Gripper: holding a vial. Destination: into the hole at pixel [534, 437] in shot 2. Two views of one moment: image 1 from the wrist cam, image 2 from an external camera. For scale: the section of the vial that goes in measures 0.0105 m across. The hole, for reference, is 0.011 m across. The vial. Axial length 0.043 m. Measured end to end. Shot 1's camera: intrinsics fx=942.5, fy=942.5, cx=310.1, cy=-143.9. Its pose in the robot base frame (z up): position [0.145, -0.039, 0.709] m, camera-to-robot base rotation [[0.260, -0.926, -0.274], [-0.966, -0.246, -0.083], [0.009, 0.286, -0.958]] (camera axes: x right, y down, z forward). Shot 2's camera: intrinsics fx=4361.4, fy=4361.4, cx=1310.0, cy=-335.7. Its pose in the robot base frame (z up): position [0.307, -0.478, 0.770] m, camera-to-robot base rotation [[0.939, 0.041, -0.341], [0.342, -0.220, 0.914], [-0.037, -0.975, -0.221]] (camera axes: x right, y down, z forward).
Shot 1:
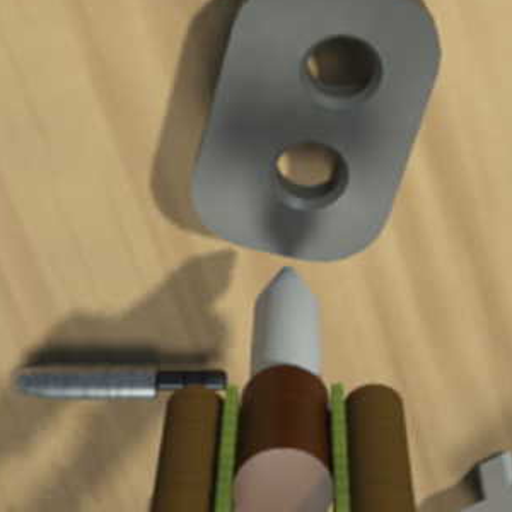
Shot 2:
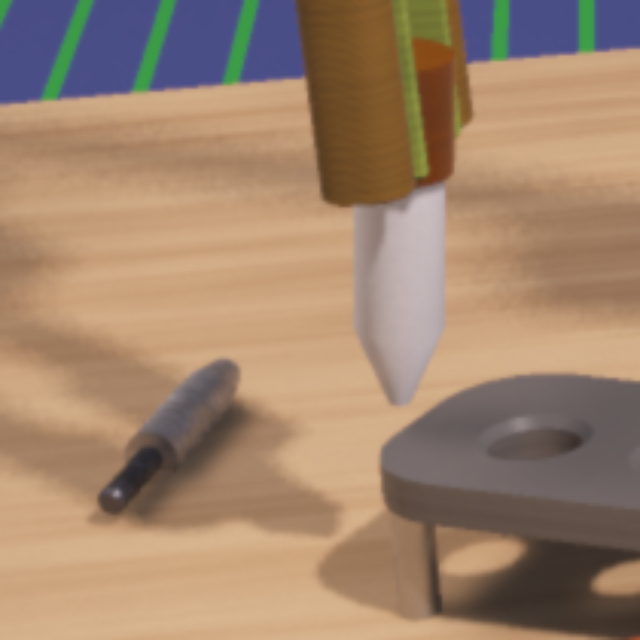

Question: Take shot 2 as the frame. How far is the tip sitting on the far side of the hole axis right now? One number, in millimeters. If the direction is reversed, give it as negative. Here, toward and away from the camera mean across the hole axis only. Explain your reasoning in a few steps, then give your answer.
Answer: Shot 2: tip at (399, 401), hole at (534, 437)
Shot 1: tip at (287, 272), hole at (308, 176)
Let g be the gap along the axis, d the offset away from shot 2's camera, and s the offset to the right in shot 2
s ≈ -15.0 mm
In shot 2 it looks 5.8 mm out along the axis: 0.93 g + 0.38 d + 0.01 s = 5.8
In shot 1 it looks -3.8 mm across the axis (right is positive): -0.96 d - 0.29 s = -3.8
Solving: g = 2.9 mm, d = 8.5 mm
Final answer: +8.5

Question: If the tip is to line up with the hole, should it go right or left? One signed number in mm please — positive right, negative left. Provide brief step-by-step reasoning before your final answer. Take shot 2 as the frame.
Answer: Tip at (399, 401), hole at (534, 437)
Gap along the axis ≈ 3.0 mm
Pushed straight in, it lands at (401, 425)
Its miss has a component of 130.9 px left
Scale that way ≈ 8.74 px/mm
Offset = 130.9 / 8.74 = 15.0 mm
Final answer: +15.0

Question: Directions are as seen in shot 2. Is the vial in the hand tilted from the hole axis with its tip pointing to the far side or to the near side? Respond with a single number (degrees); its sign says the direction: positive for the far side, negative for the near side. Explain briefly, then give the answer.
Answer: Tip at (399, 401)
20 mm back along its center line: (399, 241)
If it were straight, that would be at (385, 240)
The difference has a component of 1.6 px to the near side
At about 2.87 px/mm, that's 1.6 / 2.87 = 0.6 mm
Its back end leans asin(0.6 / 20) = 2° that way, so its tip points to the far side
Final answer: +2
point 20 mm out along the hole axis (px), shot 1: (309, 259)
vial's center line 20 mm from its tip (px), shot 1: (285, 358)
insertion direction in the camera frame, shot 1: [-0.01, -0.29, 0.96]
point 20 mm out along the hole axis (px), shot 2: (520, 275)
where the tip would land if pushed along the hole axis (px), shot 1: (287, 260)

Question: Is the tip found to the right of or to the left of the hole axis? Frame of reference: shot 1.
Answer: left

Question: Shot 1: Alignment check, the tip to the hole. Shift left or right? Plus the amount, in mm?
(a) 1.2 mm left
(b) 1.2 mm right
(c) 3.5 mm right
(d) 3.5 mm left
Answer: c
